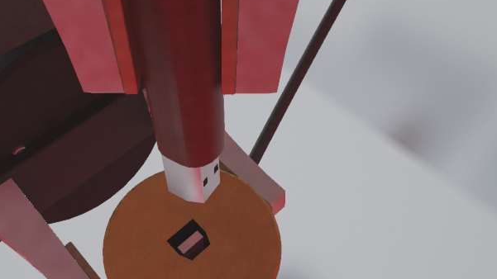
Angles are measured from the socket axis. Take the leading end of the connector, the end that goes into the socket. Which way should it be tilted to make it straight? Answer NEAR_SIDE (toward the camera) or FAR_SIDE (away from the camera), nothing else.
FAR_SIDE

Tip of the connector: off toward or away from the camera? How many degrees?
Toward, 9°

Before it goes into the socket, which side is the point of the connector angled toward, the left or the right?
It's angled toward the right.

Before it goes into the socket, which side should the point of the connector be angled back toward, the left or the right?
It should be angled back toward the left.

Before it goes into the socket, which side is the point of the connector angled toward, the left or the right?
It's angled toward the right.

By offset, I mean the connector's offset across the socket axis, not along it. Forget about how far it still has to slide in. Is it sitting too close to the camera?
No

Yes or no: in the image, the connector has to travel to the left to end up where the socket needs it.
Yes

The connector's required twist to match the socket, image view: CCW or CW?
CW

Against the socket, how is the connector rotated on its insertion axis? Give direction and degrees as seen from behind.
Anticlockwise 14°
